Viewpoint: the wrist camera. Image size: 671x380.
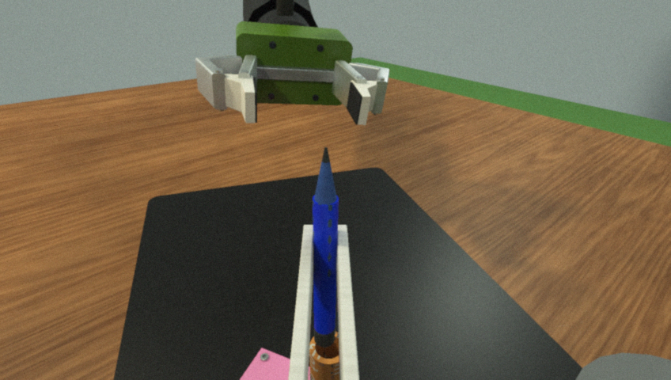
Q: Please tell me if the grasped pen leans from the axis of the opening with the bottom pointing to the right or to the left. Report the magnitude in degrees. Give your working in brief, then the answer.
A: Bottom at [324, 340]
50 mm back along its center line: [325, 251]
If it were straight, that would be at [325, 250]
The difference has a component of 0.2 px to the left
At about 2.66 px/mm, that's 0.2 / 2.66 = 0.1 mm
Its top leans asin(0.1 / 50) = 0° that way
So: 0°
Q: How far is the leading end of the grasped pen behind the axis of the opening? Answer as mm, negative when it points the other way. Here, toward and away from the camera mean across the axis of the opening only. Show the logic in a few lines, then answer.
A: Bottom at [324, 340], opening at [328, 346]
Gap along the axis ≈ 3.1 mm
Pushed straight in, it lands at [324, 344]
Its miss has a component of 1.8 px away from the viewer
Scale that way ≈ 1.93 px/mm
Offset = 1.8 / 1.93 = 0.9 mm
So: 0.9
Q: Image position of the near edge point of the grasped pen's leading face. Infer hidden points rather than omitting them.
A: [324, 346]
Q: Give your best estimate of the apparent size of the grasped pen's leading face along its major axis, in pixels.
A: 16
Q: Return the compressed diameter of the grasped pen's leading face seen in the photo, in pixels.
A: 13
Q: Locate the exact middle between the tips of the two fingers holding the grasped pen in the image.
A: [325, 241]
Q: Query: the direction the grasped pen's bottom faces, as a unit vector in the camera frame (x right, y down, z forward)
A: [-0.02, 0.87, 0.49]
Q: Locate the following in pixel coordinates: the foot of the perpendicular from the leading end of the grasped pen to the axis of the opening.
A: [328, 341]
